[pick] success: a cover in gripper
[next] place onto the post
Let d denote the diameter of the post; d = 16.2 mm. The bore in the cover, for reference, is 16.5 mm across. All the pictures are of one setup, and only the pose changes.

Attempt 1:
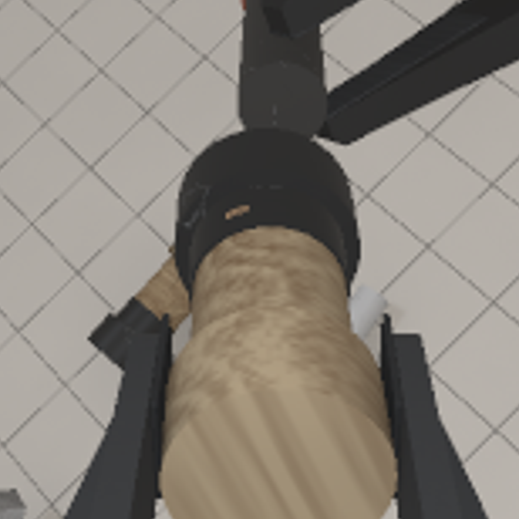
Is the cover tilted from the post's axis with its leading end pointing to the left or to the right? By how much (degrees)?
2 degrees left
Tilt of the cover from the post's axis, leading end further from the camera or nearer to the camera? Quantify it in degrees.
2 degrees nearer

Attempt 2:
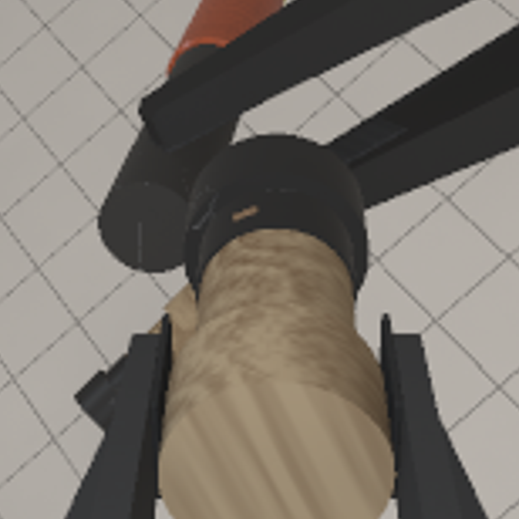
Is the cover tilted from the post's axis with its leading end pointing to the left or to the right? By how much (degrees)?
6 degrees left

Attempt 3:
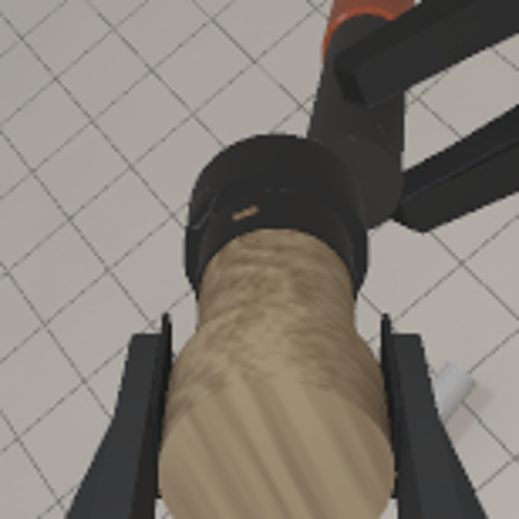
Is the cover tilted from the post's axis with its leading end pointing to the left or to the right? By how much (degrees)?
7 degrees left
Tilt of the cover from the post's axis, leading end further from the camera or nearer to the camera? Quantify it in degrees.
1 degree nearer

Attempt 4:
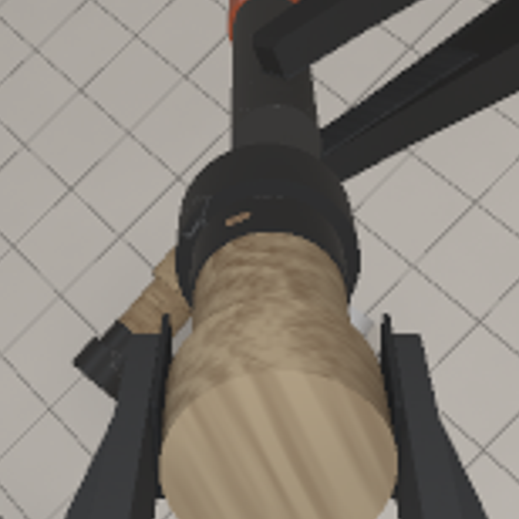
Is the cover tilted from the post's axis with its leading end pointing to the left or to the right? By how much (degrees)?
0 degrees
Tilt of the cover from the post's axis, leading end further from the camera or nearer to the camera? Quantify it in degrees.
2 degrees further

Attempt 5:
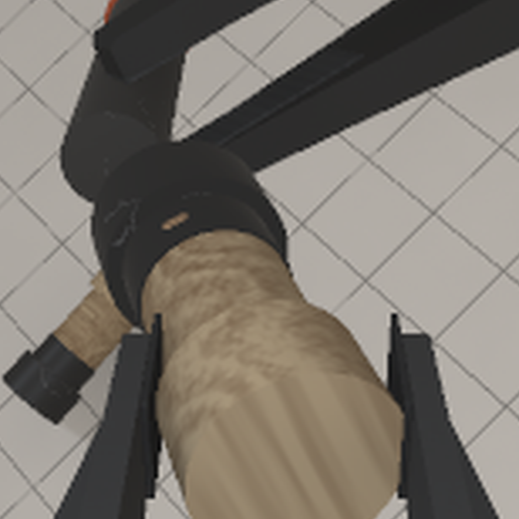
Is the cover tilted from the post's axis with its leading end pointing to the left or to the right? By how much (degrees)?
16 degrees left
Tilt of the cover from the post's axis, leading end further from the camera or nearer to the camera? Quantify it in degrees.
5 degrees further

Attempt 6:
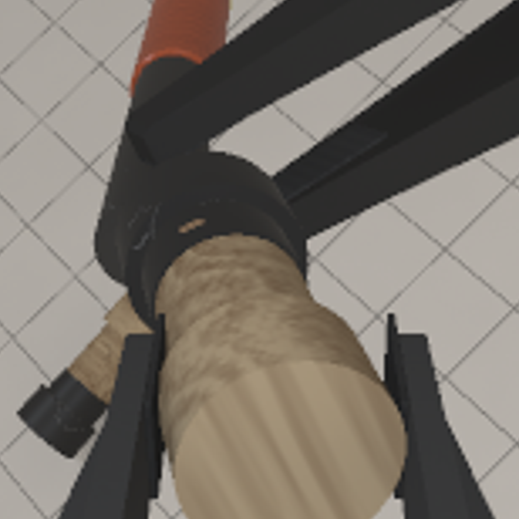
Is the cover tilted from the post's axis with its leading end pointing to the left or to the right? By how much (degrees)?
11 degrees left
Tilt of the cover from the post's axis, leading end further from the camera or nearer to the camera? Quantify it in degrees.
6 degrees further

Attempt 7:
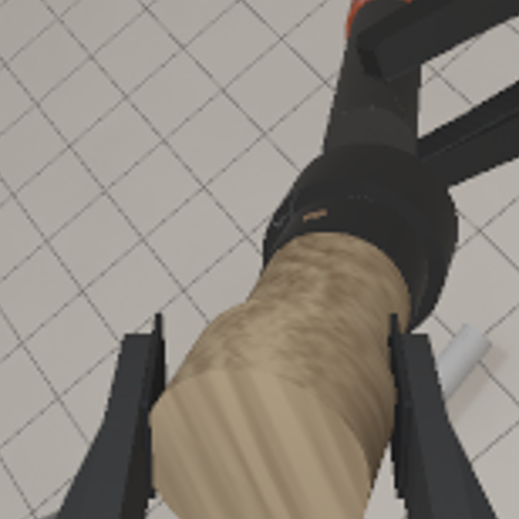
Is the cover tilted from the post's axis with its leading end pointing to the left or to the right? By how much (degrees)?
9 degrees right
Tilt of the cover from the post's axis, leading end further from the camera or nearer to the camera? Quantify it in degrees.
0 degrees

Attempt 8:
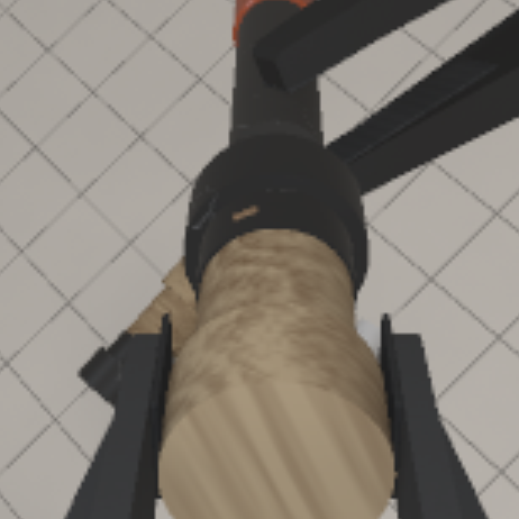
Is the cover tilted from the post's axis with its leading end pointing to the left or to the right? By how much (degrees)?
0 degrees
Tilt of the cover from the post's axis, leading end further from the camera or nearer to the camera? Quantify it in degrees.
0 degrees
